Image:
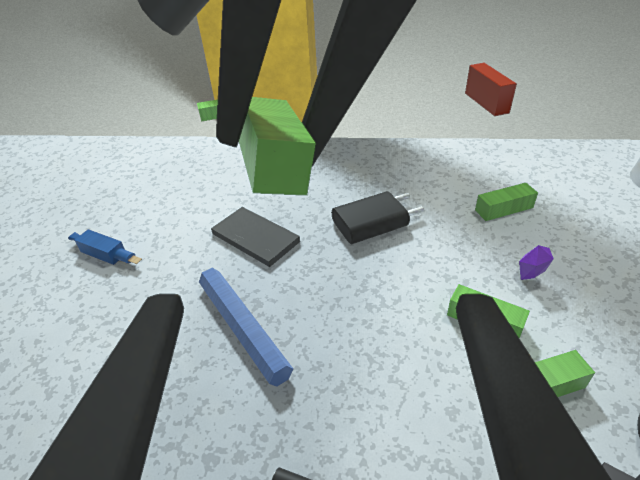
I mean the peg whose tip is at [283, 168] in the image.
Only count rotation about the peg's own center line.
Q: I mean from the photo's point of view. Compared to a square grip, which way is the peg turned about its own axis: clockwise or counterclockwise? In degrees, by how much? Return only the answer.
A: counterclockwise, 12 deg
